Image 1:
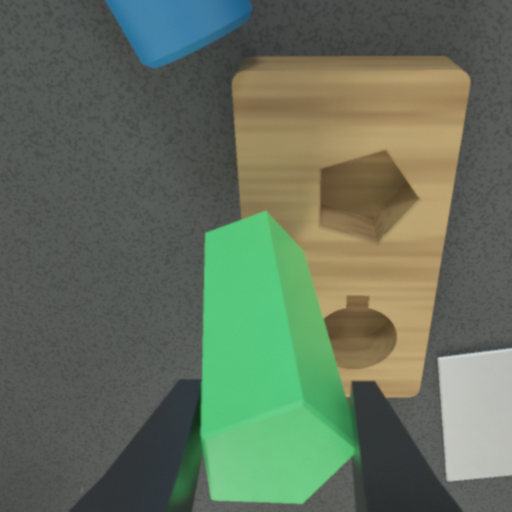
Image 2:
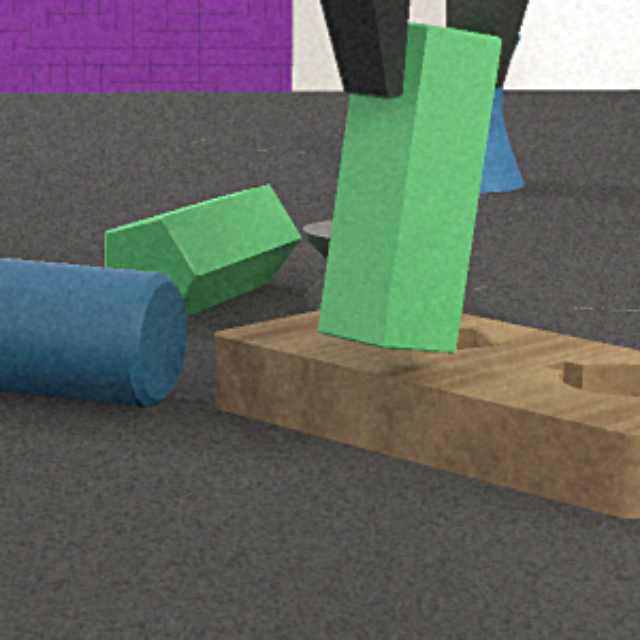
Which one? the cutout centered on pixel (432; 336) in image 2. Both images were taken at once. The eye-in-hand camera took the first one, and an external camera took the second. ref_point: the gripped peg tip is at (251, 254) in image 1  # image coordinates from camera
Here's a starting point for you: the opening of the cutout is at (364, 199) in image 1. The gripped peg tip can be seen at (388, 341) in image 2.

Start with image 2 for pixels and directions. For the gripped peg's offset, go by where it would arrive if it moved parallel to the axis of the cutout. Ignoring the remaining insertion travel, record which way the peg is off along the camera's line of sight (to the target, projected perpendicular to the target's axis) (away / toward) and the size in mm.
Toward, 36.1 mm
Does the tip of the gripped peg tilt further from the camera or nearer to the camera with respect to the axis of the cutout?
nearer
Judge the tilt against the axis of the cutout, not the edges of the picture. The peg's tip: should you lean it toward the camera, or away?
away
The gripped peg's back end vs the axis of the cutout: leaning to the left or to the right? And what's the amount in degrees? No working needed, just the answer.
right, 6 degrees
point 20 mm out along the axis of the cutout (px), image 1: (372, 234)
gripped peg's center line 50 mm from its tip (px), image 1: (267, 383)
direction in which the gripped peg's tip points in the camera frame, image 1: [-0.15, -0.49, 0.86]
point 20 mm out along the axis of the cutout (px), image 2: (435, 254)
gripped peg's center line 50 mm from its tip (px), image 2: (420, 114)
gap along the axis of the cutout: 6.8 mm
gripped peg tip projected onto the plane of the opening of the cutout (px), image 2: (387, 371)
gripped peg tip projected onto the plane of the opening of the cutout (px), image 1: (253, 242)
